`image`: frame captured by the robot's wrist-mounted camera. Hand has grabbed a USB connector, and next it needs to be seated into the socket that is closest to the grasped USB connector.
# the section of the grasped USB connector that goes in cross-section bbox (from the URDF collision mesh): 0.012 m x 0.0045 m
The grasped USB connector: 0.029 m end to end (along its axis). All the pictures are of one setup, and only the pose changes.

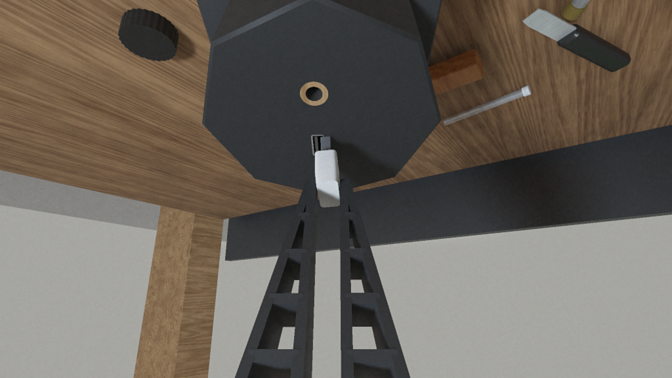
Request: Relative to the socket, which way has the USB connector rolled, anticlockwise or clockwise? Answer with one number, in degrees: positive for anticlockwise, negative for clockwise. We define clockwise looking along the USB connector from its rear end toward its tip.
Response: 4

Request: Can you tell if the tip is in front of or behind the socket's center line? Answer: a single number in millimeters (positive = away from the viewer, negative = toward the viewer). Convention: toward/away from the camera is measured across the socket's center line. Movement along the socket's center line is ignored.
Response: 0
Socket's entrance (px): (318, 145)
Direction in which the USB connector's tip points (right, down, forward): [-0.04, -0.78, 0.63]

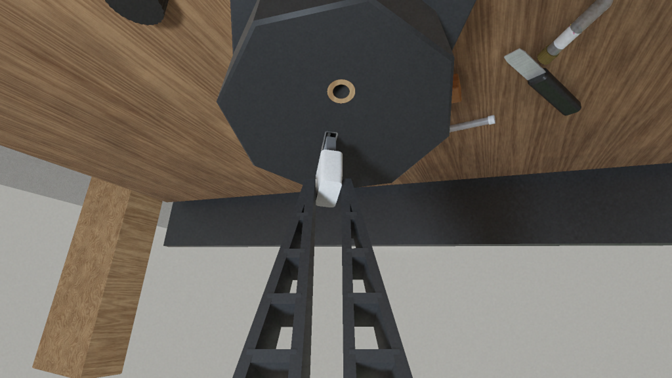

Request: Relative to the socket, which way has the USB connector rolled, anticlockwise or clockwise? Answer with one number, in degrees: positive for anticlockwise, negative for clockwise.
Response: 0

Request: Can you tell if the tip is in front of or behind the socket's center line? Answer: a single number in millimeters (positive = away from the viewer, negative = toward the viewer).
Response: 0
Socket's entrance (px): (329, 142)
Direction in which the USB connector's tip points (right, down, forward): [0.01, -0.78, 0.63]
